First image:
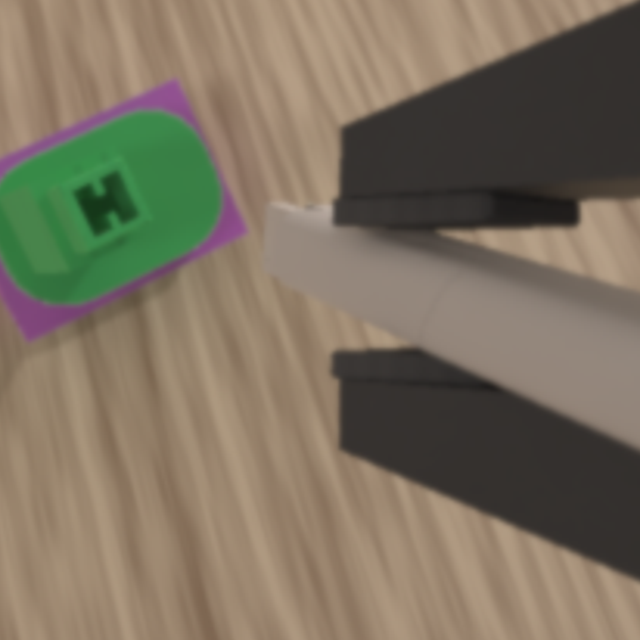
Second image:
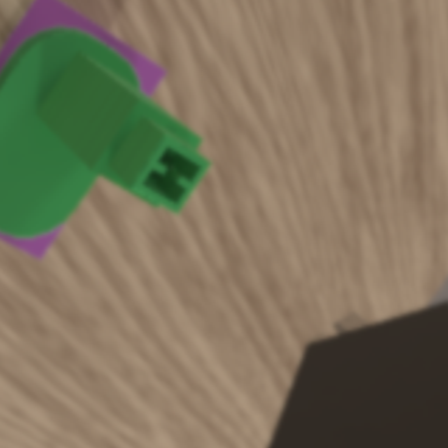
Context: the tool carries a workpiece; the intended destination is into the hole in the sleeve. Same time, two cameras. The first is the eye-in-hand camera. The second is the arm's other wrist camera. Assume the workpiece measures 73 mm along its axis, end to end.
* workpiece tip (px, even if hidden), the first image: (286, 234)
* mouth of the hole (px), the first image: (106, 203)
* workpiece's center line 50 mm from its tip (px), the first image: (591, 346)
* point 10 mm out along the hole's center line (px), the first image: (121, 199)
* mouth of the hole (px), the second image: (172, 175)
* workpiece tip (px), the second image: (335, 342)
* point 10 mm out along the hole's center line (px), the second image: (196, 196)
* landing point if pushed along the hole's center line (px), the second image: (132, 157)
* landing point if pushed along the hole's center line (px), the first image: (134, 250)

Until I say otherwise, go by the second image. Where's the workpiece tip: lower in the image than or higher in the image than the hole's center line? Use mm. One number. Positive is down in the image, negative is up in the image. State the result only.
-4.2

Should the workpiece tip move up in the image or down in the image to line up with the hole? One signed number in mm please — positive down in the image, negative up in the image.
4.2

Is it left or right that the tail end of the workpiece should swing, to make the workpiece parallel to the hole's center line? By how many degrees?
Can't tell exactly from this view: somewhere between 1° right and 35° right. I'd look again from closer, or from another side.

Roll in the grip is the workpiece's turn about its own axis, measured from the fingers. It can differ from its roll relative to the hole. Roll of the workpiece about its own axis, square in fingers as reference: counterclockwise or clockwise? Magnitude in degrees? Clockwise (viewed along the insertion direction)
0°

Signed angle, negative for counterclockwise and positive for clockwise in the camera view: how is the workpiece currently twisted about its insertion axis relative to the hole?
27°

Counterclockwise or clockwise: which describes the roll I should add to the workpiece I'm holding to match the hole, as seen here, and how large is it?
Counterclockwise, 27°.

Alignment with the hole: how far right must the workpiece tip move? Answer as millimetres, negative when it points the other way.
6.3

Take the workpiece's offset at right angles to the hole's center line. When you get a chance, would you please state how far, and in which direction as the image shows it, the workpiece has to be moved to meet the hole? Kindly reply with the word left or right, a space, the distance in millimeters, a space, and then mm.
right 6.3 mm

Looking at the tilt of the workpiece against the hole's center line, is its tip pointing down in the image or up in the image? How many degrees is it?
Can't tell exactly from this view: probably between 15° up and 19° down. I'd look again from closer, or from another side.

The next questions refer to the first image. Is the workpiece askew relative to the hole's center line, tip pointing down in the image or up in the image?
up

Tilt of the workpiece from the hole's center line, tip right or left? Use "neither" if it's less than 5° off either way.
neither
